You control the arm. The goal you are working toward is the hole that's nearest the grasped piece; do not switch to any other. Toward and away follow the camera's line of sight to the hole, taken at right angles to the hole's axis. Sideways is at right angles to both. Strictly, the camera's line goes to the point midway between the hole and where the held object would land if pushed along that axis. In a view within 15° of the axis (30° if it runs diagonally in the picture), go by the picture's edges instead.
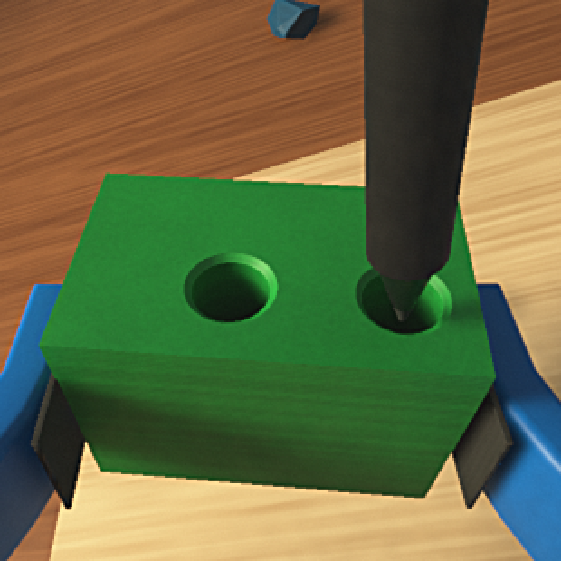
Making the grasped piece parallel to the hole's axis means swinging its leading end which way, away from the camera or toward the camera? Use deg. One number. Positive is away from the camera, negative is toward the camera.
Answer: -4

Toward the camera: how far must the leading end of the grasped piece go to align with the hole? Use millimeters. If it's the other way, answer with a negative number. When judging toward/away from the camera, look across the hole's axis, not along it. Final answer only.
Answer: -3.7

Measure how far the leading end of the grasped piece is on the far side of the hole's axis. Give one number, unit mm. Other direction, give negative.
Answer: -3.7
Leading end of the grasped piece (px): (402, 318)
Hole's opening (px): (403, 297)
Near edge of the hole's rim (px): (394, 326)
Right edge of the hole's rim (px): (444, 308)
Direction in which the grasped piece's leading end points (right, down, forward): [0.16, 0.61, 0.77]

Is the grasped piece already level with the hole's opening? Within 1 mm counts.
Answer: Yes
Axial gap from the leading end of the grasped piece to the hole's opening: 0.2 mm
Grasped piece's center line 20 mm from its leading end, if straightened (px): (442, 191)
